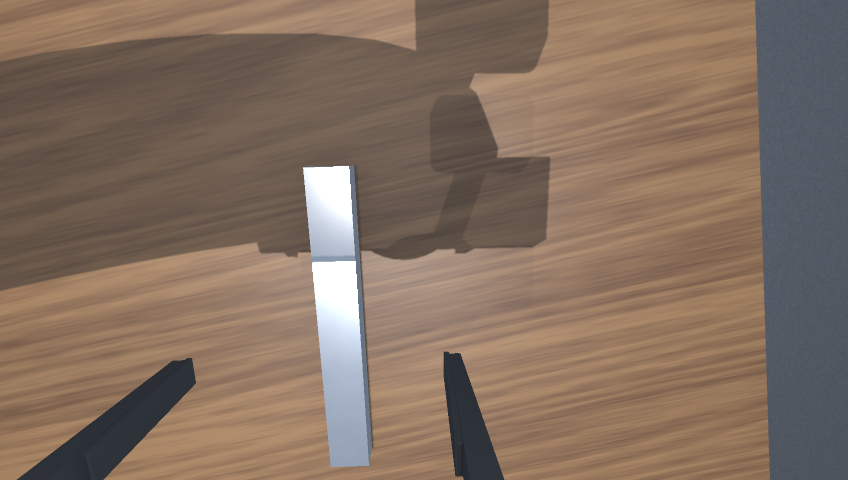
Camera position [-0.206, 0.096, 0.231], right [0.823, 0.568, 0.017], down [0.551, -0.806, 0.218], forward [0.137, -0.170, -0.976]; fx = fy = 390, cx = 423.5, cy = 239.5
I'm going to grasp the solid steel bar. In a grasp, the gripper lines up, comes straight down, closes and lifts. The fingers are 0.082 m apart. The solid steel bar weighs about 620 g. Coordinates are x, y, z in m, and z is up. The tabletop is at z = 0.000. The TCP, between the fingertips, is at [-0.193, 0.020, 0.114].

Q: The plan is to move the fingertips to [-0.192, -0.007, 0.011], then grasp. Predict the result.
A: It's held firmly, and lifts cleanly.

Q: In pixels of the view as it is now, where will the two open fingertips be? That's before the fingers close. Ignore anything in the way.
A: [271, 312] and [408, 308]

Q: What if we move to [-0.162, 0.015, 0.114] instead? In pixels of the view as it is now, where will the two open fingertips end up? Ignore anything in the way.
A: [269, 428] and [507, 421]

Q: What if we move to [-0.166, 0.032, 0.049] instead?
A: [327, 309] and [493, 305]

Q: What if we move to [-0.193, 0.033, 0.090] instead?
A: [244, 312] and [458, 306]

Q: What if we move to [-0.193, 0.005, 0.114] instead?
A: [174, 403] and [418, 396]

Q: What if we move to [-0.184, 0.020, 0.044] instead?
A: [287, 304] and [449, 300]

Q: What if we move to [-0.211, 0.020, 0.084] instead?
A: [195, 306] and [401, 301]

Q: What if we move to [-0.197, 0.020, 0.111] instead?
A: [190, 360] and [434, 354]
